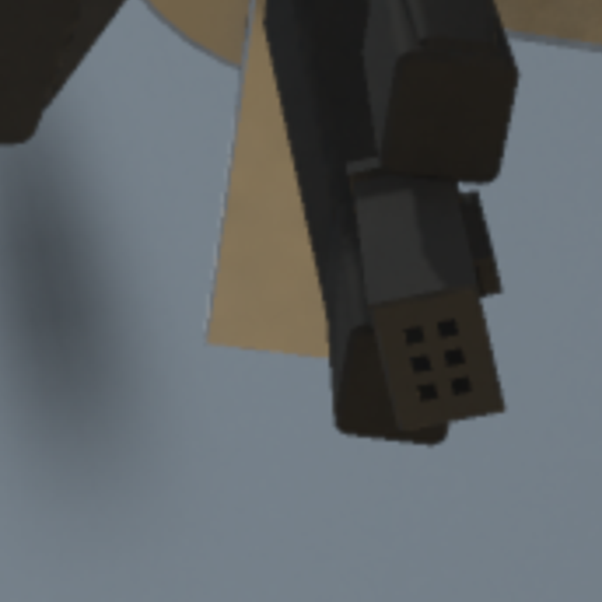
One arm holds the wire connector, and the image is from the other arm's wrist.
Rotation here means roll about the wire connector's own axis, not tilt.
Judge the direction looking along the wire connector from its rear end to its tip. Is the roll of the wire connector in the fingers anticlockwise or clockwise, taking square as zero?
clockwise
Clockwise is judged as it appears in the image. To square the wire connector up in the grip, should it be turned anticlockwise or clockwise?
clockwise
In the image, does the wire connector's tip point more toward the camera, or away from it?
toward
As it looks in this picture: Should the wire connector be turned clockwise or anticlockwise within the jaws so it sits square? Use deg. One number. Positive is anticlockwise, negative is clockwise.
-21
